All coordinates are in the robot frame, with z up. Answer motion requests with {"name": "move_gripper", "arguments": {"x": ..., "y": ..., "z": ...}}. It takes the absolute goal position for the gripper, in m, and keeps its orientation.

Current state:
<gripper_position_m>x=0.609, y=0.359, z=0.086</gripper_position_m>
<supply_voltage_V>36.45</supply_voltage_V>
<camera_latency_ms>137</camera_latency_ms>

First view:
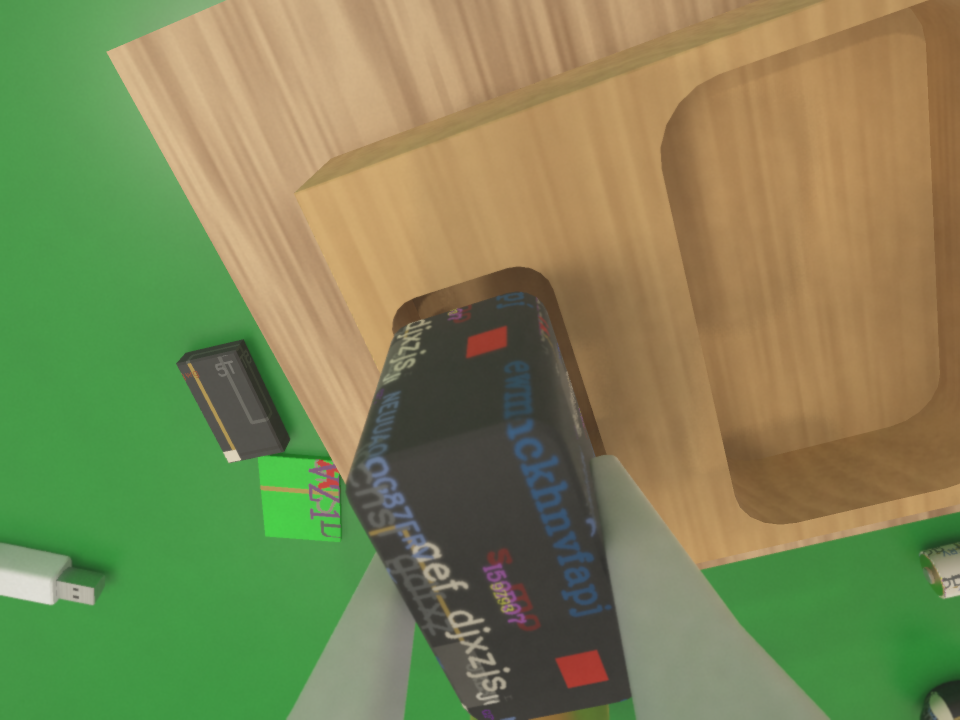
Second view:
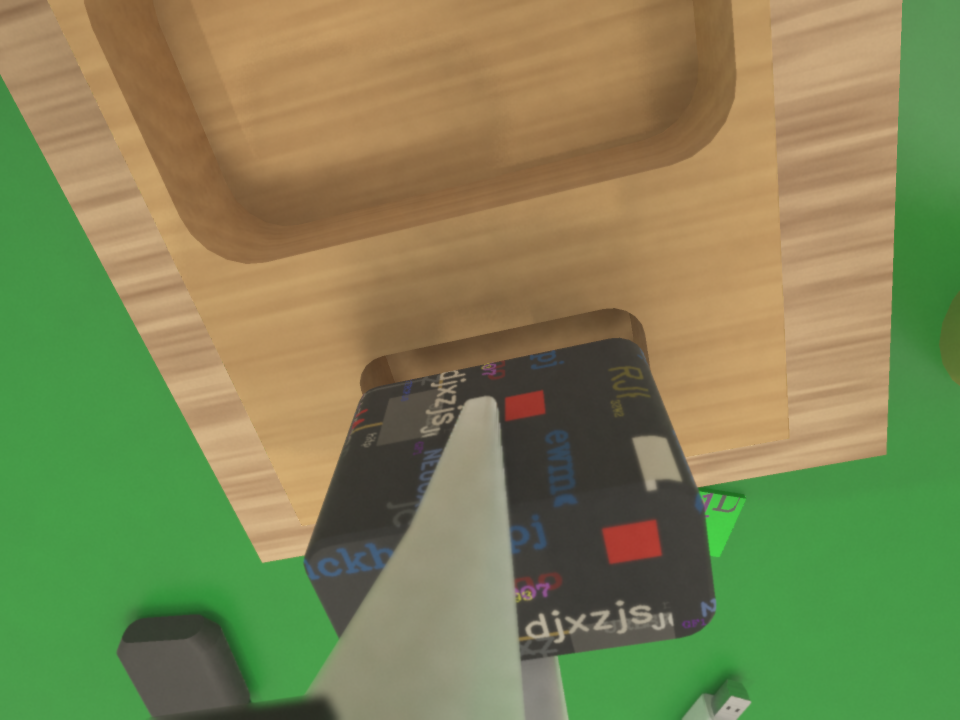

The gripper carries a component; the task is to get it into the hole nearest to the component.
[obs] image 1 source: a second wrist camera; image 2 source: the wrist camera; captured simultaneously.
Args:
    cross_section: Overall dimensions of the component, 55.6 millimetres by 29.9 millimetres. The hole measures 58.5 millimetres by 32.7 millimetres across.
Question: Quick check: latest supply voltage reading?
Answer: 36.45 V
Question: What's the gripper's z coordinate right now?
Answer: 0.086 m
